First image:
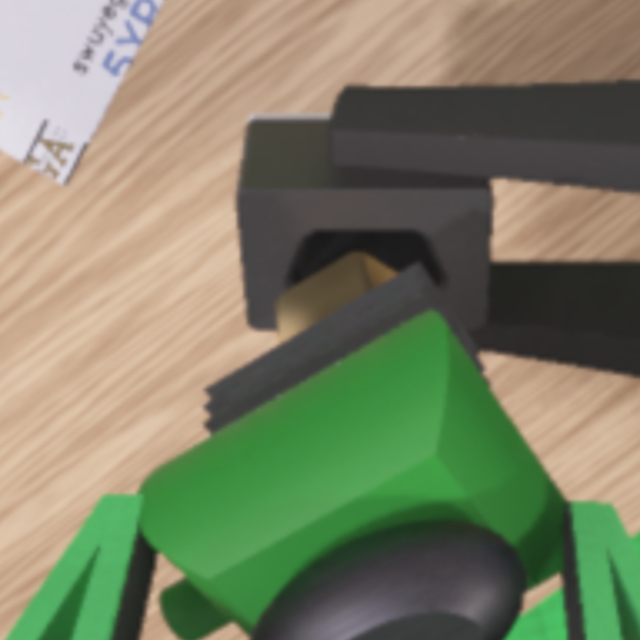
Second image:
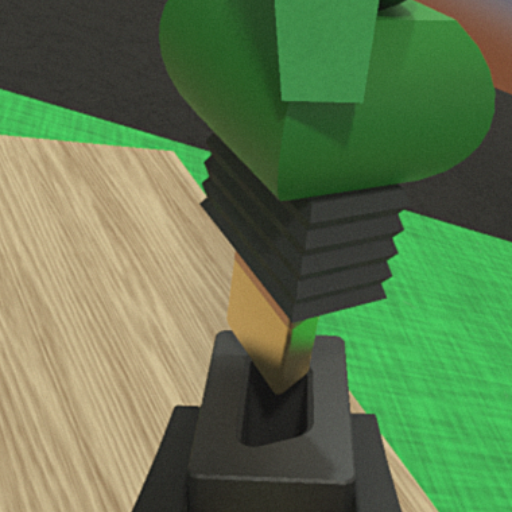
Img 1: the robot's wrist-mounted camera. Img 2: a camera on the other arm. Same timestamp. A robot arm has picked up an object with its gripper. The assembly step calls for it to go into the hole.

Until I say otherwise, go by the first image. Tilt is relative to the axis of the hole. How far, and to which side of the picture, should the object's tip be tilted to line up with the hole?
5° to the right

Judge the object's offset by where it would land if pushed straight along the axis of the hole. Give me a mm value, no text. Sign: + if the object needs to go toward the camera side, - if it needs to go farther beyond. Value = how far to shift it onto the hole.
2

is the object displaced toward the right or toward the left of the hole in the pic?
toward the left

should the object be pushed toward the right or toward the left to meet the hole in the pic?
toward the right

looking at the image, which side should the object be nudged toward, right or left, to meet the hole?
right

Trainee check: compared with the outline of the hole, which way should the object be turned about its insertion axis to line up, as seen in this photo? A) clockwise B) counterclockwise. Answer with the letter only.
A

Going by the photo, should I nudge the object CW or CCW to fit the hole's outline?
Nudge it 31° CW.

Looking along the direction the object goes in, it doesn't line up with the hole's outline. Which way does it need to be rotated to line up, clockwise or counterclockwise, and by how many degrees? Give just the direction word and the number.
clockwise 31

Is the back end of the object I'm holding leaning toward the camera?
Yes.

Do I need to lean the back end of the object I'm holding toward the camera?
No.
